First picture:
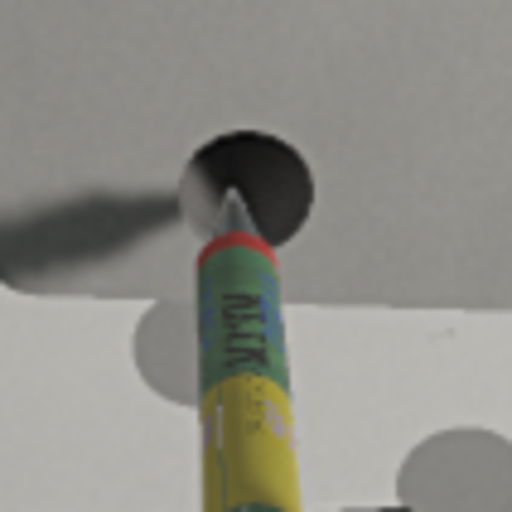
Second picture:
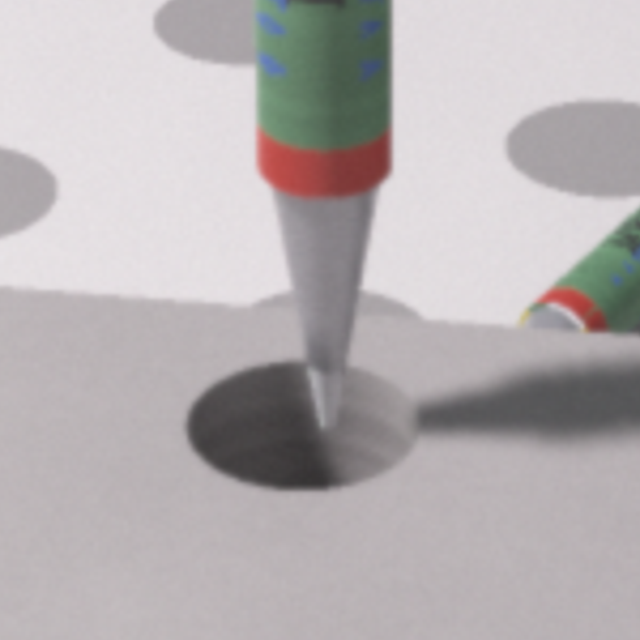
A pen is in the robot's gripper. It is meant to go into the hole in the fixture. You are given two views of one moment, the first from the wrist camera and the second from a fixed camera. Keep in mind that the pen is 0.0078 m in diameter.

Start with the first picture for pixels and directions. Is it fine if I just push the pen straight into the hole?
Yes. It's lined up and straight, so slide it straight in.
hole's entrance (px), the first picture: (246, 193)
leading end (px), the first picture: (231, 191)
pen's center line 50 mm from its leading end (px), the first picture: (248, 457)
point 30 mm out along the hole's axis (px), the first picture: (257, 336)
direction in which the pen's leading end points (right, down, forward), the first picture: [-0.05, -0.55, 0.84]
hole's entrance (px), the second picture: (303, 424)
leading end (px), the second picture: (327, 426)
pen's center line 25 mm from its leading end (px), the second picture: (323, 41)
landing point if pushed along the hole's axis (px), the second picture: (327, 428)
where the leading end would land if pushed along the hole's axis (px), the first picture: (231, 191)
